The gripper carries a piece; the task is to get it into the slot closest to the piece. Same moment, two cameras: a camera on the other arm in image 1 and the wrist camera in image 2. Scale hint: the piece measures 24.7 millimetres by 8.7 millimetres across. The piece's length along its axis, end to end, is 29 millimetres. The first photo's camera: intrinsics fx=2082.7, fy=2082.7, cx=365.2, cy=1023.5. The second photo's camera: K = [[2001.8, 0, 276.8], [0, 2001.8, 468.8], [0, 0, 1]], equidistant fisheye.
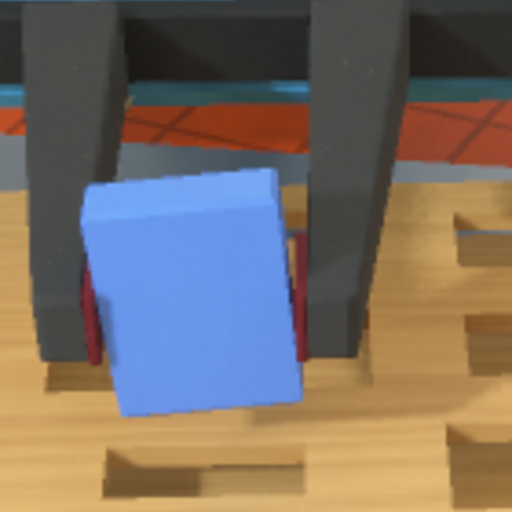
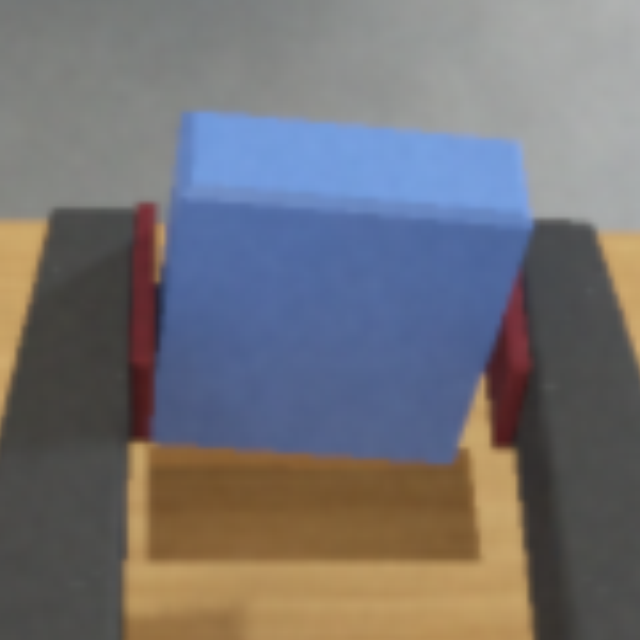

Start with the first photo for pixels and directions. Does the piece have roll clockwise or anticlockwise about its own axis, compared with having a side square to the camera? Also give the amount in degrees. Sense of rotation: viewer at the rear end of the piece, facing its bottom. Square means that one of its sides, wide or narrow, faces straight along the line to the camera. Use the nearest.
clockwise, 7 degrees
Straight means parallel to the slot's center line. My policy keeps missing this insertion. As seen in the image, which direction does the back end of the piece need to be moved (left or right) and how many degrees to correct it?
Right, 5 degrees
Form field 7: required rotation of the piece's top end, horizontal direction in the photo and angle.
Right, 5°
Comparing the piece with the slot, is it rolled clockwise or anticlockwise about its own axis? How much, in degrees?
clockwise, 1 degree
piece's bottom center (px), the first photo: (213, 395)
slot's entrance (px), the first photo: (205, 470)
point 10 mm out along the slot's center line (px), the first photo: (200, 408)
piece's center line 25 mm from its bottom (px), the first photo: (184, 222)
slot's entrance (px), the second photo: (312, 502)
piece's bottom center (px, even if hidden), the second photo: (298, 416)
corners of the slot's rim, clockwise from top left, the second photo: (147, 444), (469, 446), (482, 563), (146, 561)
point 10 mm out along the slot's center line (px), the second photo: (320, 431)
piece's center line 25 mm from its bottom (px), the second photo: (347, 203)
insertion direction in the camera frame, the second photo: [-0.05, 0.60, 0.80]
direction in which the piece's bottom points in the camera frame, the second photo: [-0.13, 0.59, 0.79]
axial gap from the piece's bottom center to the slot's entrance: 12 mm
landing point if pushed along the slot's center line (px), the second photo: (289, 502)
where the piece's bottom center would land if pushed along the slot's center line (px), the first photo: (218, 470)
